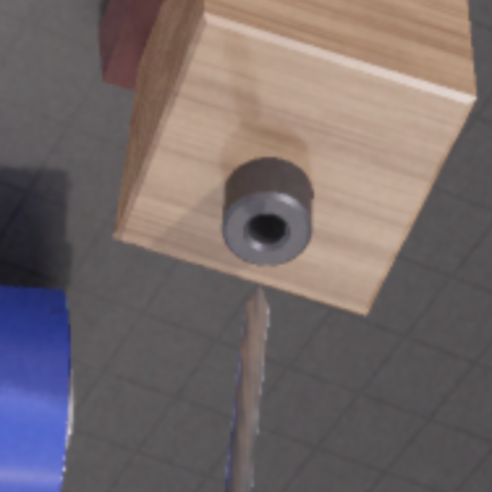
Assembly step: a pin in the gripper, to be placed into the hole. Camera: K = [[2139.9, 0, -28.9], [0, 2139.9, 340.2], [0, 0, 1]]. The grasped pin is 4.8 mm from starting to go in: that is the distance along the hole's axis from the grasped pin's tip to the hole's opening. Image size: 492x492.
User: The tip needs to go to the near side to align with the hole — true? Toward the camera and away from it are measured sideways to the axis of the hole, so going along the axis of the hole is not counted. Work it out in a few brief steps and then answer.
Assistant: Tip at (259, 287), hole at (266, 232)
Gap along the axis ≈ 4.8 mm
Pushed straight in, it lands at (260, 254)
Its miss has a component of 22.1 px to the far side
Scale that way ≈ 9.75 px/mm
Offset = 22.1 / 9.75 = 2.3 mm
=> yes
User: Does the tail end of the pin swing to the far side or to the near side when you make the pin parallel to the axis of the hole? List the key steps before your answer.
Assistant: Tip at (259, 287)
20 mm back along its center line: (241, 452)
If it were straight, that would be at (251, 444)
The difference has a component of 8.2 px to the far side
At about 10.07 px/mm, that's 8.2 / 10.07 = 0.8 mm
Its tail end leans asin(0.8 / 20) = 2° that way, so its tip points to the near side
=> near side
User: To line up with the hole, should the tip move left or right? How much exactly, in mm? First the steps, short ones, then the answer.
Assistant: Tip at (259, 287), hole at (266, 232)
Gap along the axis ≈ 4.8 mm
Pushed straight in, it lands at (260, 254)
Its miss has a component of 4.8 px left
Scale that way ≈ 12.0 px/mm
Offset = 4.8 / 12.0 = 0.4 mm
=> right, 0.4 mm
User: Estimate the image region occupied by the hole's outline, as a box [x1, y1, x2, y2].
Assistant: [247, 216, 285, 247]
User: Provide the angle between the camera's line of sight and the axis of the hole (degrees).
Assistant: 35°
